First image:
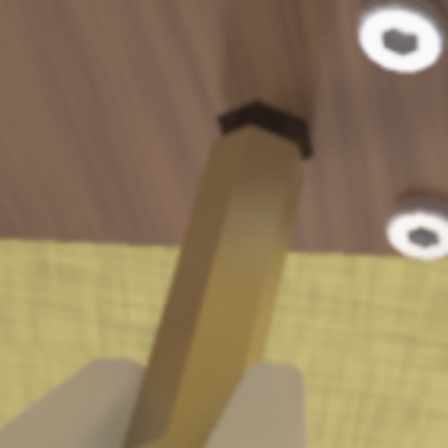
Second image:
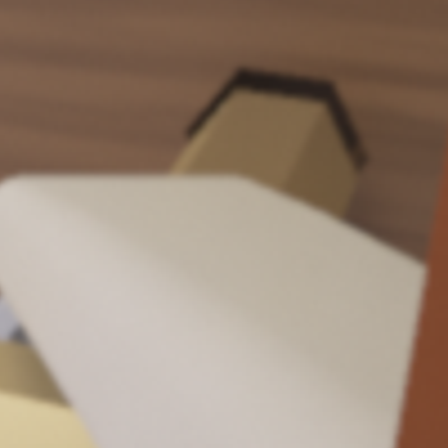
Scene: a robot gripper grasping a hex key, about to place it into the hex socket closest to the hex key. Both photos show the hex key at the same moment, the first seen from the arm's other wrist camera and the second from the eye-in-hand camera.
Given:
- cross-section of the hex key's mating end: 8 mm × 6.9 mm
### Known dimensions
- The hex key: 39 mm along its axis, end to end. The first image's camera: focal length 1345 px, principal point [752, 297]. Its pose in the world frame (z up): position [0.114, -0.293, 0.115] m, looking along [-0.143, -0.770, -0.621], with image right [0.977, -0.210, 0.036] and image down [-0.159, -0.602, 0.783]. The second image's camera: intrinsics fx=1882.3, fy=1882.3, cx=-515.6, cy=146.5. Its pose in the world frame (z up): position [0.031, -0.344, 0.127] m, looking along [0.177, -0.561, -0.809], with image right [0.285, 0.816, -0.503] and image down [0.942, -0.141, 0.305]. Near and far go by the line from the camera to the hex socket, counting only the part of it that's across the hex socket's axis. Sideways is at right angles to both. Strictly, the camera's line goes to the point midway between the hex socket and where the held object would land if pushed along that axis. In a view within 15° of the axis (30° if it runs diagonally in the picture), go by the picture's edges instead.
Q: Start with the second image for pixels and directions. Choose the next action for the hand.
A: It's lined up and straight, so slide it straight in.
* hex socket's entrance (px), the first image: [266, 136]
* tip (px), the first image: [260, 155]
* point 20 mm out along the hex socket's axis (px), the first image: [217, 320]
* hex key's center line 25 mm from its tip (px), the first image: [196, 399]
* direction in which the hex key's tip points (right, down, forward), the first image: [-0.04, -0.78, 0.62]
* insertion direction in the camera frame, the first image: [-0.04, -0.78, 0.62]
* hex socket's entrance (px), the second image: [275, 145]
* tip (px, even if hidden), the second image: [271, 160]
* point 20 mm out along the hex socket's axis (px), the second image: [196, 291]
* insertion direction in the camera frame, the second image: [0.50, -0.30, 0.81]
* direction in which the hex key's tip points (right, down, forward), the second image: [0.50, -0.31, 0.81]
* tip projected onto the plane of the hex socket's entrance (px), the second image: [279, 145]
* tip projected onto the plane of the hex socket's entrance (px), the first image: [265, 135]

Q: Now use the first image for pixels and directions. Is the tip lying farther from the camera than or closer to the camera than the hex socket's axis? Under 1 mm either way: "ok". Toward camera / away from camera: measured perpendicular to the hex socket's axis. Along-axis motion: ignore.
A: ok
